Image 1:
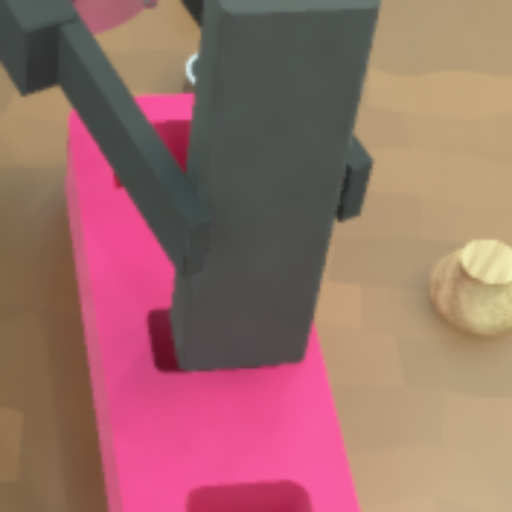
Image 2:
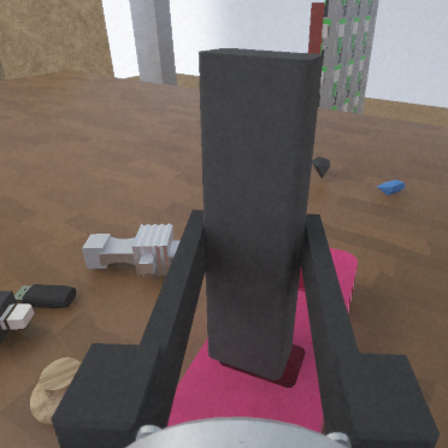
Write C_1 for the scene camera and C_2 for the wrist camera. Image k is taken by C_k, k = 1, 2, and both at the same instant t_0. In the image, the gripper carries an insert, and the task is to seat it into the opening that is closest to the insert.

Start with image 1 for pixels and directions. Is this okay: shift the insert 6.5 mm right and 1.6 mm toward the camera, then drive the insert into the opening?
Not yet. That move goes the wrong way. Tilt the insert's back end 3° away from the camera, pivoting on its tip. Shift the insert 6.5 mm left and 1.6 mm toward the camera. Then slide it straight in.

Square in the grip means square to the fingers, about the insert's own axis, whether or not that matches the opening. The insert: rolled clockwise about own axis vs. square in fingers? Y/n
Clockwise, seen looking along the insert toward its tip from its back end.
yes

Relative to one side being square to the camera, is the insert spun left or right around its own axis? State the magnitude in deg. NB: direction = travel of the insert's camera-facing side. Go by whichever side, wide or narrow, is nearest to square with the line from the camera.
right, 16°

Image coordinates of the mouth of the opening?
[215, 337]

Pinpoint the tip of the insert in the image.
[237, 334]

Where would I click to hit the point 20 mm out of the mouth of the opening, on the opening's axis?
[221, 294]

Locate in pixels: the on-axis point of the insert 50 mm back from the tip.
[254, 227]

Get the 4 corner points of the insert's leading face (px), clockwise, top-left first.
[168, 307], [293, 299], [307, 363], [179, 372]

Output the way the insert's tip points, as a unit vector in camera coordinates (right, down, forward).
[-0.08, 0.61, 0.79]

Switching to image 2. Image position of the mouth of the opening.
[262, 355]

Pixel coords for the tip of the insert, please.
[250, 350]

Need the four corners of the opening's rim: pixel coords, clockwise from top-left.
[236, 326], [306, 348], [293, 390], [216, 363]

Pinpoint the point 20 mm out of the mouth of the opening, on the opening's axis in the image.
[263, 327]

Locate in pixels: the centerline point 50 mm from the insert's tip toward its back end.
[253, 272]

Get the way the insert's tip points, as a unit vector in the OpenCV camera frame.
[-0.04, 0.89, 0.45]

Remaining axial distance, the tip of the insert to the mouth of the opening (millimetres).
0.9 mm

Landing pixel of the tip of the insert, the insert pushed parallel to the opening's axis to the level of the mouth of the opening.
[250, 351]

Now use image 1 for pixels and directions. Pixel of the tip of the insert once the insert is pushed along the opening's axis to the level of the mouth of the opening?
[237, 336]

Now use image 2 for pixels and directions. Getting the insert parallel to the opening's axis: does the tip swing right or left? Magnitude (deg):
right, 2°

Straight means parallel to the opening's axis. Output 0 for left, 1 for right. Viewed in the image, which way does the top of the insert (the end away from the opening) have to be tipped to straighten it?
0

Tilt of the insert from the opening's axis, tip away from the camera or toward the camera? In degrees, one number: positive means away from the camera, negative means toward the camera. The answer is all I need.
-2

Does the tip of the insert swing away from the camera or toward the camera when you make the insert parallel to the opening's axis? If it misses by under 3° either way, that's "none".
none
